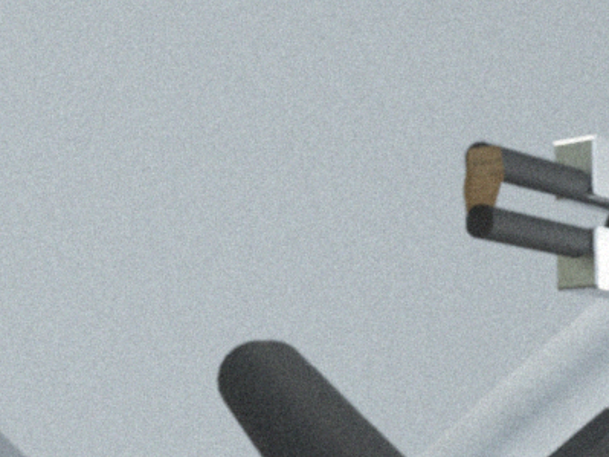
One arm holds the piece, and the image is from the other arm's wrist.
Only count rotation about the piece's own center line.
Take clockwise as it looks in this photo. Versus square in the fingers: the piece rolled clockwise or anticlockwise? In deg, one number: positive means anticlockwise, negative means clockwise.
7
